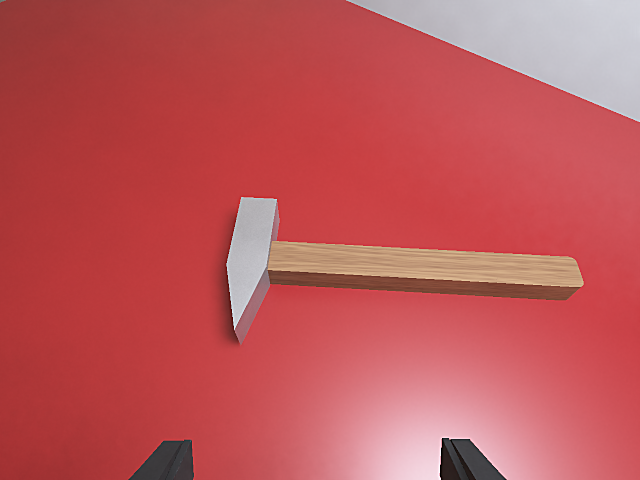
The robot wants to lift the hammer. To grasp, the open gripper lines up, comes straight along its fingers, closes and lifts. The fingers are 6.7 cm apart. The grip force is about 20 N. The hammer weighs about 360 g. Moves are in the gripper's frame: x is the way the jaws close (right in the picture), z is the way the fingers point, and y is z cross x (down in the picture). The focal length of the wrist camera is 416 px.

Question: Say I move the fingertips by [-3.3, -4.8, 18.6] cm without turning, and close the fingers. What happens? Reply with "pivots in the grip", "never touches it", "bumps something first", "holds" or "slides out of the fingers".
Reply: holds
